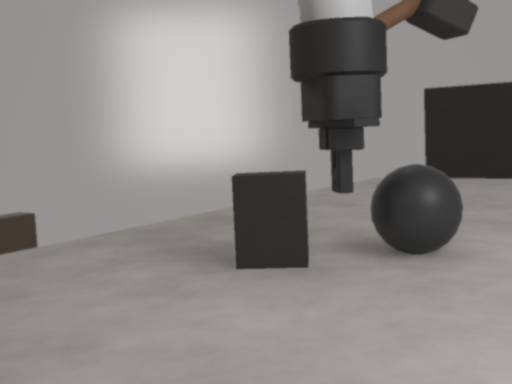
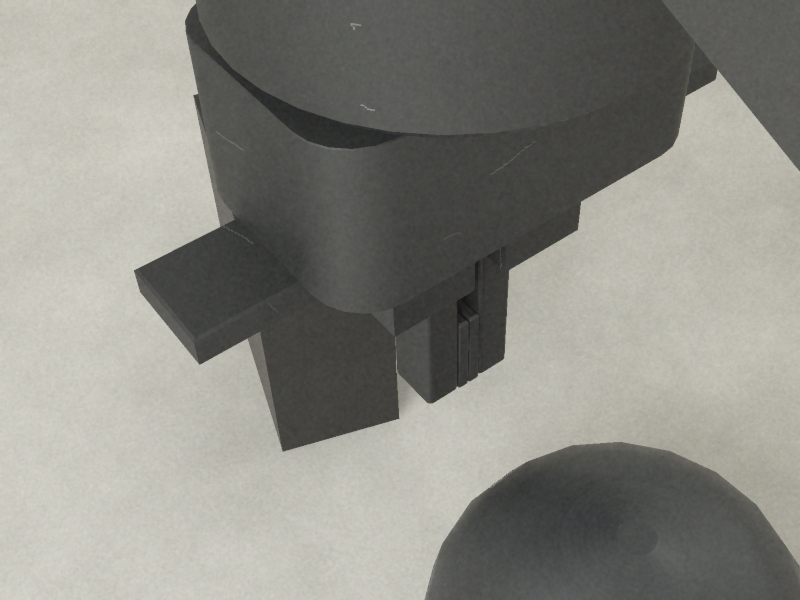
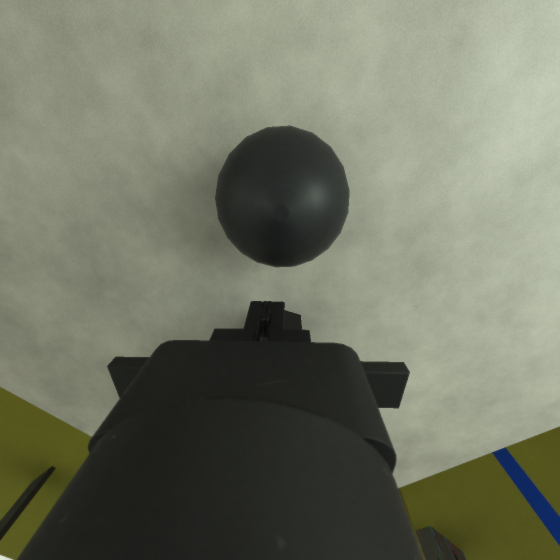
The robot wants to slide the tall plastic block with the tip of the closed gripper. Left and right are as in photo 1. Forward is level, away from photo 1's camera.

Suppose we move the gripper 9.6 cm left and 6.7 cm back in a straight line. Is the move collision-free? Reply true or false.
false
